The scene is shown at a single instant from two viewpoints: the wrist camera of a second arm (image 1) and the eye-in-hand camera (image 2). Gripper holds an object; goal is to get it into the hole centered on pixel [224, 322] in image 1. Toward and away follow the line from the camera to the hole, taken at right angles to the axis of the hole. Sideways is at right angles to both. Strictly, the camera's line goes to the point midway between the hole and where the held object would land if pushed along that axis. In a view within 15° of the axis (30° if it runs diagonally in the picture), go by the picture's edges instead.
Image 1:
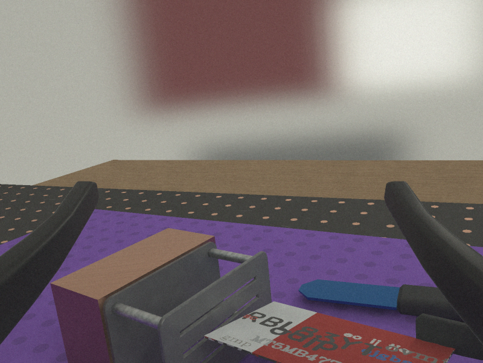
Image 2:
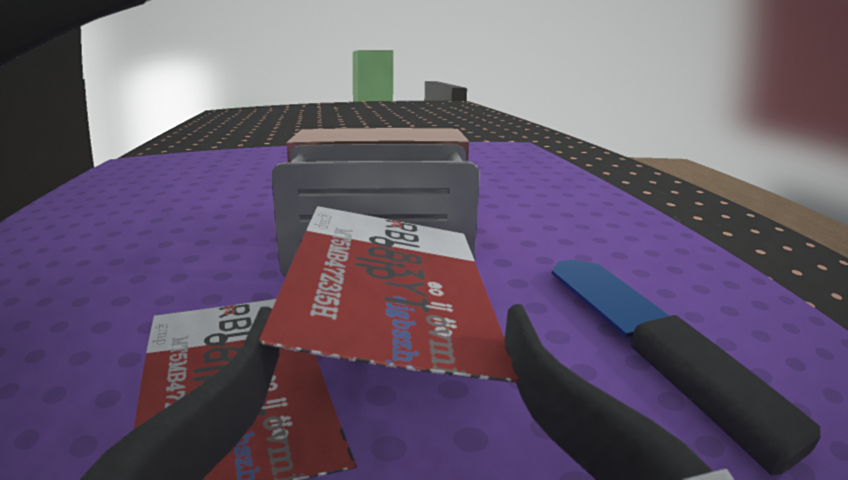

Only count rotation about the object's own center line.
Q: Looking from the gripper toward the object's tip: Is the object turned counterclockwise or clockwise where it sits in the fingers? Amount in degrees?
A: 12° clockwise
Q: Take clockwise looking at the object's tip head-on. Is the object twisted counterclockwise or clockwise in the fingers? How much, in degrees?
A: 12° counterclockwise
